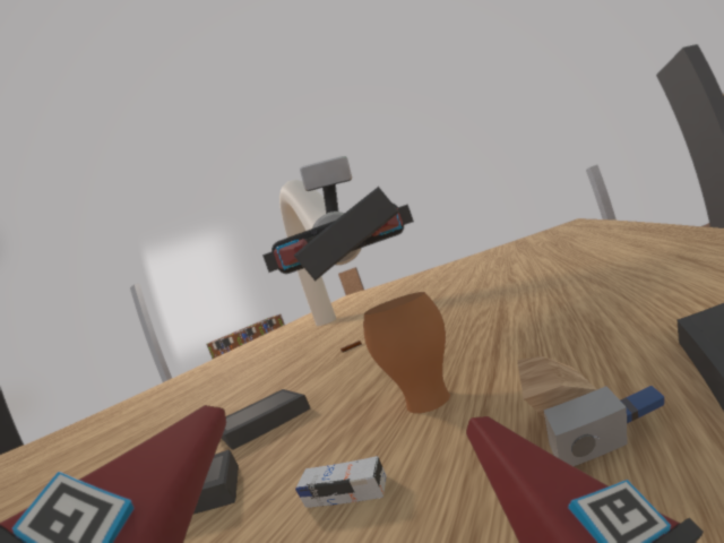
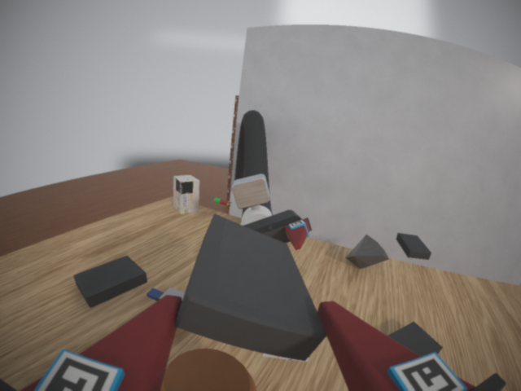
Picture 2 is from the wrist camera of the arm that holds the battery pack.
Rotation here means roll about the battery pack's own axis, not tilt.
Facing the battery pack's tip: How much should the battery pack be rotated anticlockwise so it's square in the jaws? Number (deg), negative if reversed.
-20

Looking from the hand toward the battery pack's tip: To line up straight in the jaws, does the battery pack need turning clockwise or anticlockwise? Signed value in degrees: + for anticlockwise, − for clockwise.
20

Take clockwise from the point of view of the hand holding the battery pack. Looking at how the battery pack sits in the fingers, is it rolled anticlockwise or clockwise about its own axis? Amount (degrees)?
clockwise, 20°

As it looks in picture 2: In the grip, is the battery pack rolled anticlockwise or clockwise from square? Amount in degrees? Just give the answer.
clockwise, 20°
